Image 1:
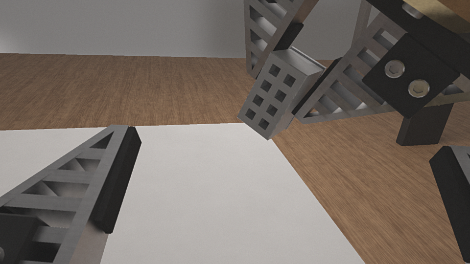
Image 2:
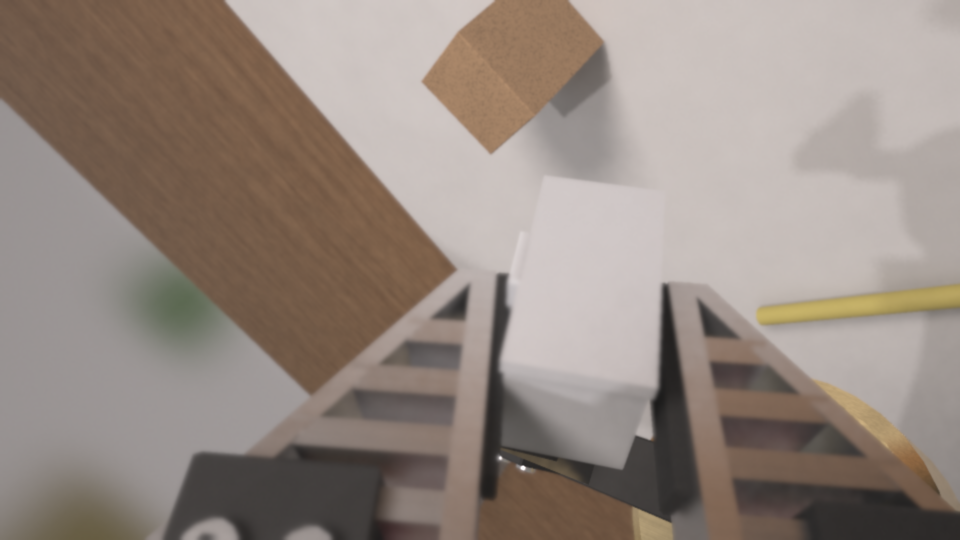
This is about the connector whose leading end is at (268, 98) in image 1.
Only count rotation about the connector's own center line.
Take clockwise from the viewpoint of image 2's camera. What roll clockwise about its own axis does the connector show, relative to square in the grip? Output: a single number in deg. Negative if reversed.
8

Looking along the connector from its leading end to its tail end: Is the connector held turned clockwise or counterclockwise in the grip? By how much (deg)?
counterclockwise, 8°

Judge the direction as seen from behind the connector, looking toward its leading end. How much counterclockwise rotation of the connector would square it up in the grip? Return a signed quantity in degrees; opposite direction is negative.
8

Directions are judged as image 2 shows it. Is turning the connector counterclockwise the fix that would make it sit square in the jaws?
yes
